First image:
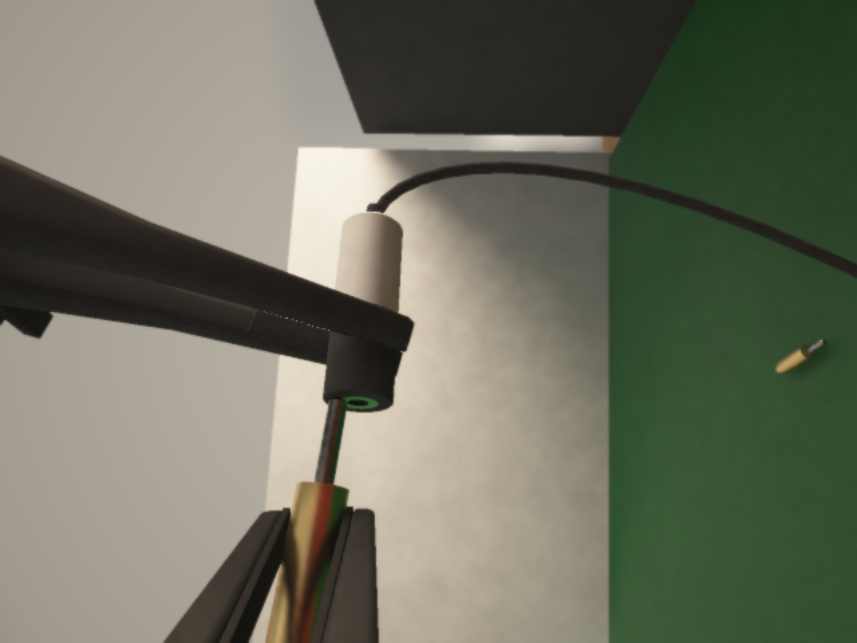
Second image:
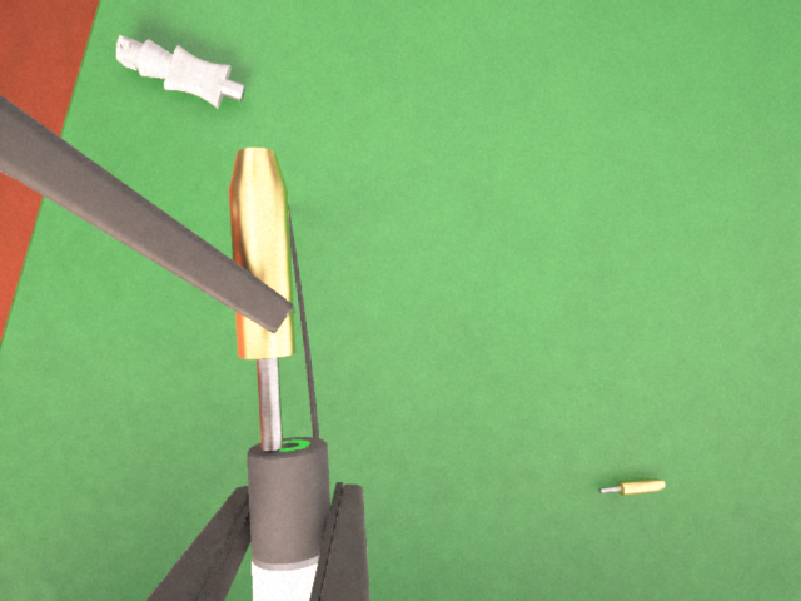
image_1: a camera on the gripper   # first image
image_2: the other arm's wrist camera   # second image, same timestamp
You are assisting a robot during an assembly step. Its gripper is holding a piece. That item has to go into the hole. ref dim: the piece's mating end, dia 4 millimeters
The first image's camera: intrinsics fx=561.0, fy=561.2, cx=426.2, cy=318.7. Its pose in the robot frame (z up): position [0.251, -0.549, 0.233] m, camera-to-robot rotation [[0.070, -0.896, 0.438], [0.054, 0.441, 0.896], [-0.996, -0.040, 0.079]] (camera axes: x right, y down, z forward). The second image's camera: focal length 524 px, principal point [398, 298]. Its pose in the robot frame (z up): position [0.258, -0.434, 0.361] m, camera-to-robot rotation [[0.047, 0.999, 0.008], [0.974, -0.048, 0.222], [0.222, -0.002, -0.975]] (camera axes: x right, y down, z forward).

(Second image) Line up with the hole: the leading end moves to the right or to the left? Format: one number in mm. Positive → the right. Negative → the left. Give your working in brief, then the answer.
Leading end at [272, 450], hole at [287, 445]
Gap along the axis ≈ 0.3 mm
Pushed straight in, it lands at [272, 451]
Its miss has a component of 15.6 px to the left
Scale that way ≈ 5.43 px/mm
Offset = 15.6 / 5.43 = 2.9 mm
Final answer: +2.9
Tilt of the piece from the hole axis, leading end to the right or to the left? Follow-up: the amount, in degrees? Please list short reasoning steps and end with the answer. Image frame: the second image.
Leading end at [272, 450]
50 mm back along its center line: [257, 179]
If it were straight, that would be at [259, 183]
The difference has a component of 1.1 px to the left
At about 5.58 px/mm, that's 1.1 / 5.58 = 0.2 mm
Its tail end leans asin(0.2 / 50) = 0° that way
Final answer: 0 degrees
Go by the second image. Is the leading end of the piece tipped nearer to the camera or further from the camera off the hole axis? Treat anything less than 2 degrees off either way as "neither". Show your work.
If it were straight, the piece would be seen about 77° from end-on
It's seen about 73° from end-on
Its tail end leans 77 - 73 = 4° nearer to the camera, so its leading end points further from the camera
Final answer: Further
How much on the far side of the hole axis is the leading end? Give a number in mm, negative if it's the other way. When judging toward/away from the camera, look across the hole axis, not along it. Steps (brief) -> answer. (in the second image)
The second image: leading end at [272, 450], hole at [287, 445]
The first image: leading end at [338, 399], hole at [358, 402]
Let g be the gap along the axis, d the offset away from the second image's camera, and s the offset to the right in the second image
s ≈ -2.9 mm
In the second image it looks -0.6 mm out along the axis: 0.98 g + 0.22 d = -0.6
In the first image it looks -4.1 mm across the axis (right is positive): 0.98 d + 0.2 s = -4.1
Solving: g = 0.2 mm, d = -3.6 mm
Final answer: -3.6
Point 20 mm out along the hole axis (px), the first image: [350, 499]
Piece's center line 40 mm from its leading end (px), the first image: [300, 612]
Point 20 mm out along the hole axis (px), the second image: [282, 342]
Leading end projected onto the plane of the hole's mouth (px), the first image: [338, 398]
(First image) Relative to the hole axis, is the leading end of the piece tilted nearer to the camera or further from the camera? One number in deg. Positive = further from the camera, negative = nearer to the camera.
-1
